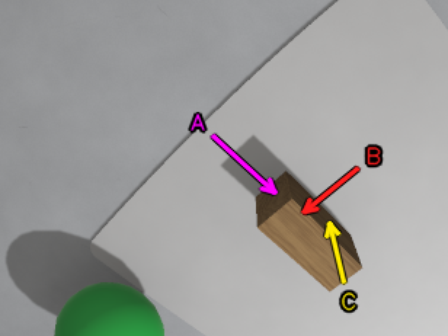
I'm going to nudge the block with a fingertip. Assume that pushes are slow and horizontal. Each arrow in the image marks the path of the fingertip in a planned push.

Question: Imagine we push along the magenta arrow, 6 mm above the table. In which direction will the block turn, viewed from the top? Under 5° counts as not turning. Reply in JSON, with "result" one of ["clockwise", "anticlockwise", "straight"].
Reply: {"result": "straight"}
